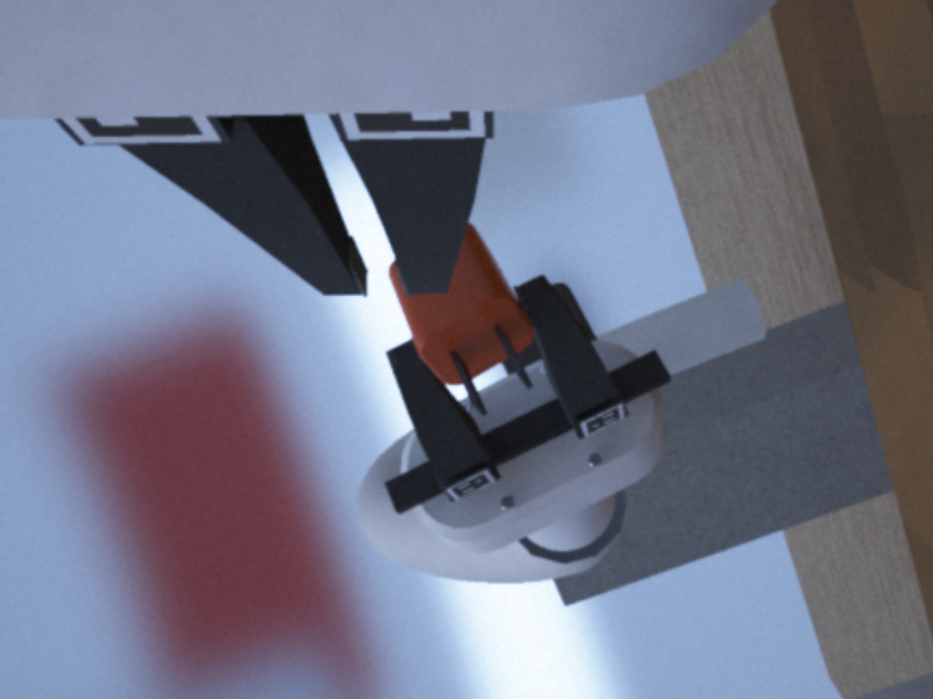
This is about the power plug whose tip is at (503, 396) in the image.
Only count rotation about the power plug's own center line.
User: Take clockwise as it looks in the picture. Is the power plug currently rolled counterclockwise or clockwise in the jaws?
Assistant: counterclockwise
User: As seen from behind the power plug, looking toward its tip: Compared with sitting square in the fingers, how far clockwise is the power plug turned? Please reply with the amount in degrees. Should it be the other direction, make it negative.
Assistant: 7
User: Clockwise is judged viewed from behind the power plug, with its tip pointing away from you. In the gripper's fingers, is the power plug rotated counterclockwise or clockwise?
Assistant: clockwise
